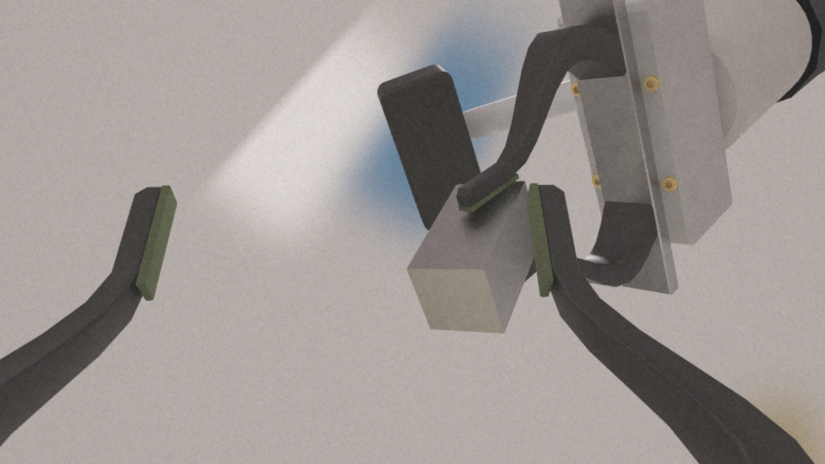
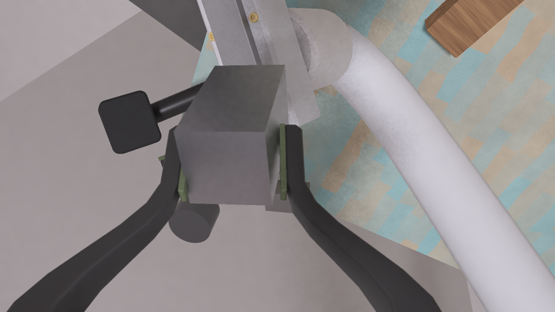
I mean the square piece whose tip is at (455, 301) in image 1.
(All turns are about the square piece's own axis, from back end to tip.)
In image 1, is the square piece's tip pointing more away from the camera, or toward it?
Toward

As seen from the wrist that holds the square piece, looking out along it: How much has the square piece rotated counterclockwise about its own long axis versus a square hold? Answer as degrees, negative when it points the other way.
4.1

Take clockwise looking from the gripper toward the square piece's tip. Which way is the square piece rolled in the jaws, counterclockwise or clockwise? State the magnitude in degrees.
4.1 deg counterclockwise
